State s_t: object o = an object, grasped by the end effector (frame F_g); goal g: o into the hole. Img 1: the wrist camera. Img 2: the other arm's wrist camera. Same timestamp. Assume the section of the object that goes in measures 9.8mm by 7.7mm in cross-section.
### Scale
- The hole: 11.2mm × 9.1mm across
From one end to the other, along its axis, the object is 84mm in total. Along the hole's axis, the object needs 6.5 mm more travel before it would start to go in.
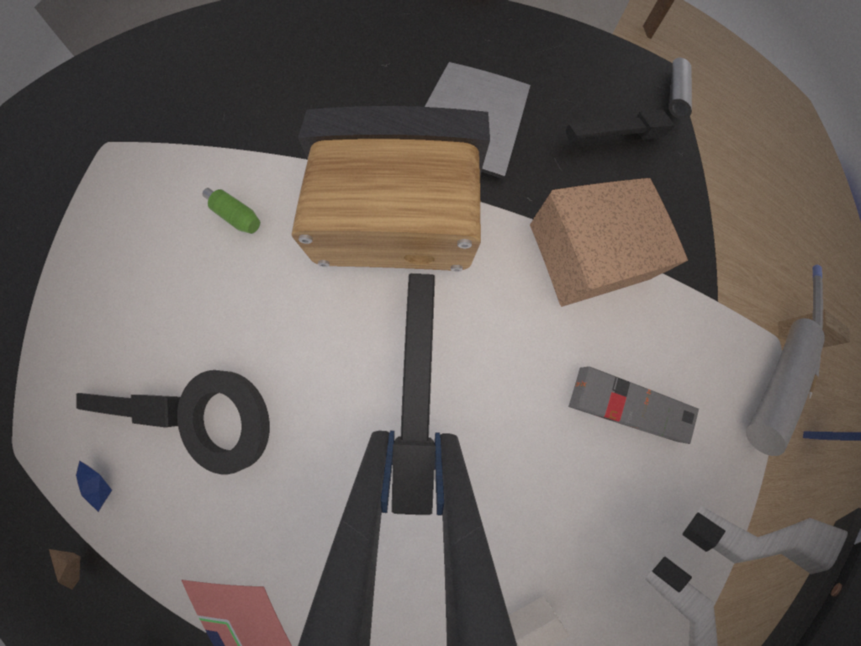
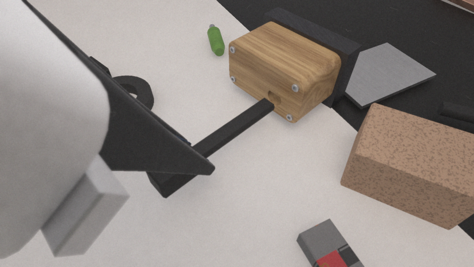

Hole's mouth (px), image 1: (419, 259)
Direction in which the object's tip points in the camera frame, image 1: [0.04, -0.98, 0.19]
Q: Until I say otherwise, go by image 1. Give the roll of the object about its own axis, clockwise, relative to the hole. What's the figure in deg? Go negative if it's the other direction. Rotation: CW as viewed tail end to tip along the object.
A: 0
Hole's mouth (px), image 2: (274, 98)
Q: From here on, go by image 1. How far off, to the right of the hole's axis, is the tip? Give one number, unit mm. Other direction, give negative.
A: 1.2
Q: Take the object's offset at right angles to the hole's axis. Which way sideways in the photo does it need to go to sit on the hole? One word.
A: left
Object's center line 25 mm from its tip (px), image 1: (418, 344)
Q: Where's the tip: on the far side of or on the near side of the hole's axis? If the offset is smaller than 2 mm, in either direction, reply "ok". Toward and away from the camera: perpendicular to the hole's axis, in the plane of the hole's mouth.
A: ok
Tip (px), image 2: (268, 104)
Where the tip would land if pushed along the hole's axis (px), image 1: (422, 259)
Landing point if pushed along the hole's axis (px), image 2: (275, 99)
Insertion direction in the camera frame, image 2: [0.73, -0.52, 0.44]
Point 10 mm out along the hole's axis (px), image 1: (417, 285)
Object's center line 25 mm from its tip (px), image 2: (239, 124)
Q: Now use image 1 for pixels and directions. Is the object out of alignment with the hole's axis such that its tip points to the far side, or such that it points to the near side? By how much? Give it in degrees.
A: 0 degrees
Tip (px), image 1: (421, 276)
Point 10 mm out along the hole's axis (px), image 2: (263, 105)
